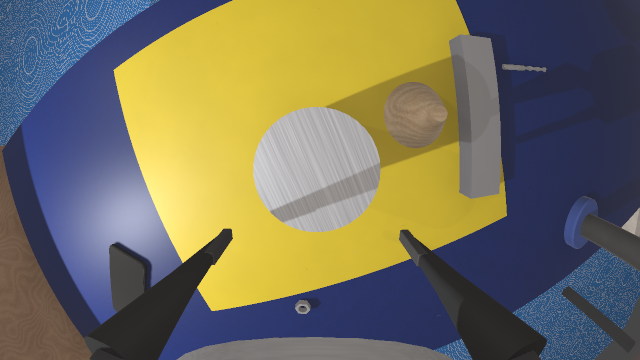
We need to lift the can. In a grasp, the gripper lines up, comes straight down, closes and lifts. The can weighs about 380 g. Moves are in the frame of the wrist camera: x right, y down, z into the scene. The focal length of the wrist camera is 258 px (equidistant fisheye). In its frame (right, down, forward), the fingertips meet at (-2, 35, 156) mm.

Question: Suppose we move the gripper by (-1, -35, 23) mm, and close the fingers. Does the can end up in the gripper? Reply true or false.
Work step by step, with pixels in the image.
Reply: Open fingertips: (241, 179) and (389, 180)
Their height above the table: 80 mm
Way in: clear.
The fingers overlap it by 30 mm from their tips.
Width at the pads: 71 mm
Once gripped, the pads press on it about 10° from head-on.
Weight: about 380 g
Center of mass: (316, 159), 11 mm horizontally from the middle of where it's gripped
The pads can hold that.
Answer: true

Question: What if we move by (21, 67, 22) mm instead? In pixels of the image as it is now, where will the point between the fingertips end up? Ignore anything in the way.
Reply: (343, 314)

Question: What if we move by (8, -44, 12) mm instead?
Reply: (328, 165)

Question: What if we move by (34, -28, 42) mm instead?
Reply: (360, 188)

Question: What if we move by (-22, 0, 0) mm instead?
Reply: (280, 235)
